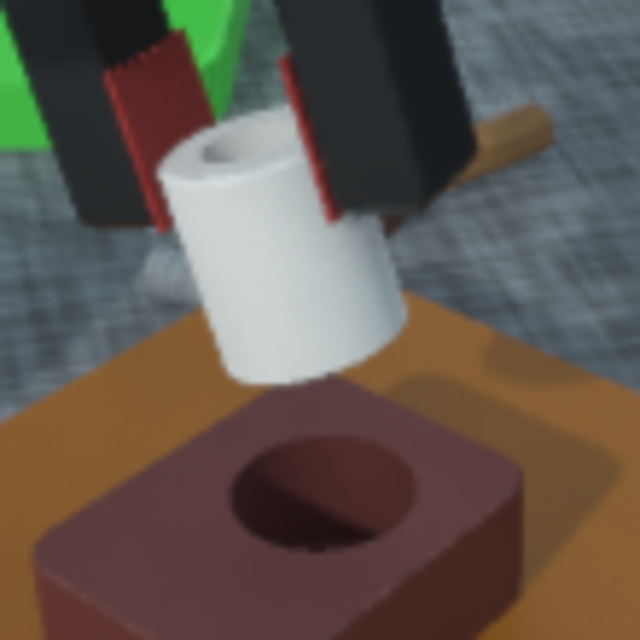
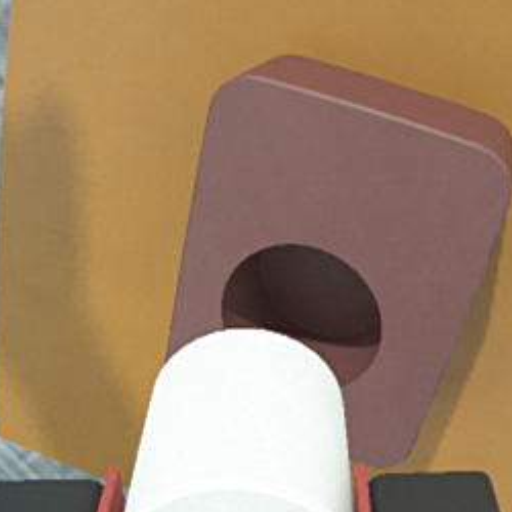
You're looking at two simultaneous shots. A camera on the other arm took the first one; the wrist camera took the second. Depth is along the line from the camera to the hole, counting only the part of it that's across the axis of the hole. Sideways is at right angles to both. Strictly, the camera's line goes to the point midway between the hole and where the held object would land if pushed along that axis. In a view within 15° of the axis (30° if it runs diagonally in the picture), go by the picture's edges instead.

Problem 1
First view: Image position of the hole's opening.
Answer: [323, 491]
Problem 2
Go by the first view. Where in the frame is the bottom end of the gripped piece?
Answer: [315, 336]
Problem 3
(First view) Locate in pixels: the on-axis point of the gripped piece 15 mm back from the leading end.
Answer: [280, 228]
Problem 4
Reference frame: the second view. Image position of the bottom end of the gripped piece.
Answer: [247, 413]
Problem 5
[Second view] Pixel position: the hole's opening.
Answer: [299, 321]
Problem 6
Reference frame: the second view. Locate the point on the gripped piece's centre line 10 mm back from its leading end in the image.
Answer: [243, 465]
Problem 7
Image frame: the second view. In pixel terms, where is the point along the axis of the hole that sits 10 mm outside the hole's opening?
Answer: [279, 355]
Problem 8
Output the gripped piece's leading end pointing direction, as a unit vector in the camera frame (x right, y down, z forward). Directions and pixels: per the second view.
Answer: [0.00, -0.58, 0.82]
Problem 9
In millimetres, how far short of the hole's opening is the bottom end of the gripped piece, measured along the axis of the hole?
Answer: 24 mm
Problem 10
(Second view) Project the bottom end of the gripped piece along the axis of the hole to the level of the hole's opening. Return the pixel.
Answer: [299, 323]
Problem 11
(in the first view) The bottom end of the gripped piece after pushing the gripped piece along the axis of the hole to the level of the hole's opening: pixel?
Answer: [324, 489]
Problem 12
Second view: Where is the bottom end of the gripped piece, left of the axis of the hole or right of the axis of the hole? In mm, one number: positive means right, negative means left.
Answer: 0
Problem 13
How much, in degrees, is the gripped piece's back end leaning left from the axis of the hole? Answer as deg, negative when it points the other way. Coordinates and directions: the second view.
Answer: -14.9
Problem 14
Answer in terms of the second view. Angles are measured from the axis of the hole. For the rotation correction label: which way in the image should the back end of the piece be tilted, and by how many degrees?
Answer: Left, 14.9°
